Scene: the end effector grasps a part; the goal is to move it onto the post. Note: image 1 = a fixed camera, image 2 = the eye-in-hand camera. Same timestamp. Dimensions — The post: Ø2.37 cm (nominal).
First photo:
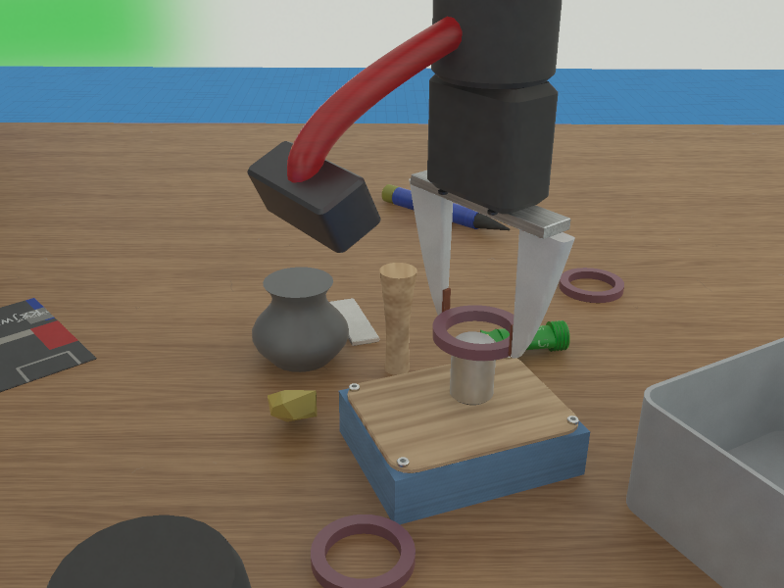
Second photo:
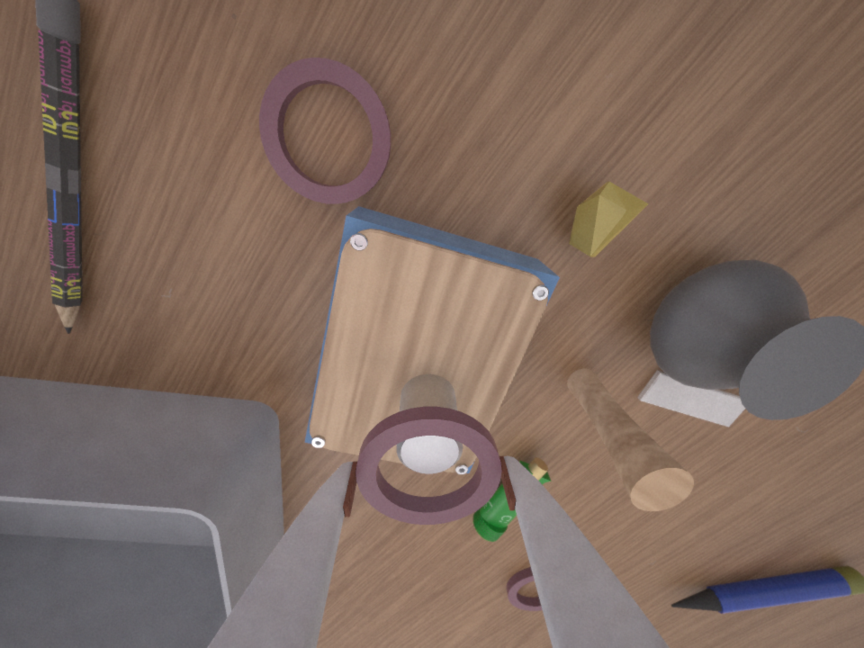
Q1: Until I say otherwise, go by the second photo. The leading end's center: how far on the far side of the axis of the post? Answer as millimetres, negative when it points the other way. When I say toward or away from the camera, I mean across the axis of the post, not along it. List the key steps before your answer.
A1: The second photo: leading end at (428, 461), post at (429, 452)
The first photo: leading end at (478, 337), post at (474, 341)
Let g be the gap along the axis, d the offset away from the second photo's camera, and s the offset to the right in the second photo
s ≈ -0.5 mm
In the second photo it looks 2.9 mm out along the axis: 0.71 g + 0.7 d = 2.9
In the first photo it looks 1.9 mm across the axis (right is positive): 0.7 d - 0.72 s = 1.9
Solving: g = 1.9 mm, d = 2.2 mm
Answer: 2.2
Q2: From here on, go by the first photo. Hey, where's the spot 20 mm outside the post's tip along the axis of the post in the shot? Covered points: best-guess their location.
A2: (476, 307)
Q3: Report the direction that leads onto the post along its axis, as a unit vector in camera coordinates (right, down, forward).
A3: [-0.01, 0.89, 0.45]
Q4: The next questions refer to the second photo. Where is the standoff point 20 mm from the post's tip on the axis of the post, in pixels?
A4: (431, 503)
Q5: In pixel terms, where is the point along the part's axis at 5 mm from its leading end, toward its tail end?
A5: (429, 473)
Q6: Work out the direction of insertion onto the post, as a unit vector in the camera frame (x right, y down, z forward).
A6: [-0.03, -0.43, 0.90]
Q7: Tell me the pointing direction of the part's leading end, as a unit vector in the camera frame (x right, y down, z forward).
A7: [-0.03, -0.42, 0.91]
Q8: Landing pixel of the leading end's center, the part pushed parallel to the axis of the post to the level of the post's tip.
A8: (428, 457)
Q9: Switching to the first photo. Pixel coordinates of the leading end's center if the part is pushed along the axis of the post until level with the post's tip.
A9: (478, 340)
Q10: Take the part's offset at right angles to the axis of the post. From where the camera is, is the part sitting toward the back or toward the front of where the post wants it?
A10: back
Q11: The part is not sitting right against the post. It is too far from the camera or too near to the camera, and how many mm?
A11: Too far from the camera, by 1.3 mm.
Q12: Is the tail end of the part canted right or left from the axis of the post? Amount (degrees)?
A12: 0 degrees
